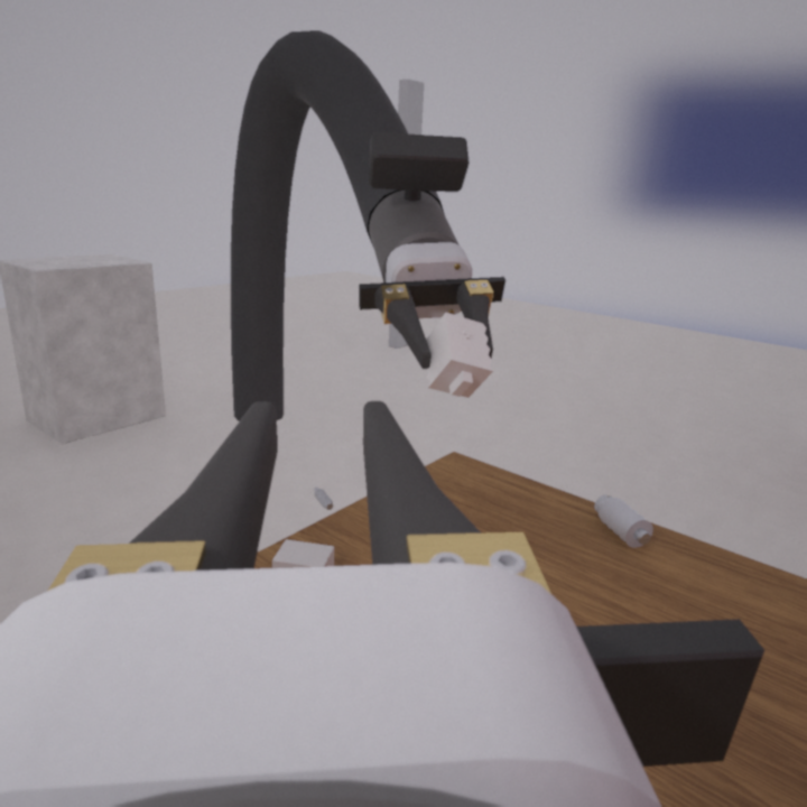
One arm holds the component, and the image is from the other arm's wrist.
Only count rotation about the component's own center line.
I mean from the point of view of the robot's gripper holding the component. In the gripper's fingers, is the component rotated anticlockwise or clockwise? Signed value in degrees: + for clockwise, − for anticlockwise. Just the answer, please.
-20.3
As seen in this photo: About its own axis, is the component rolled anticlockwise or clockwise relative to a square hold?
Clockwise
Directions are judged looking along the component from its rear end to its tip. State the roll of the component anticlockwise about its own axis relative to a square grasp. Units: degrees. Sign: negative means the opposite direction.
+20.3
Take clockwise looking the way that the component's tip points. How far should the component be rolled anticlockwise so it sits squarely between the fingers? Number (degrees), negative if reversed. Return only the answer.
-20.3
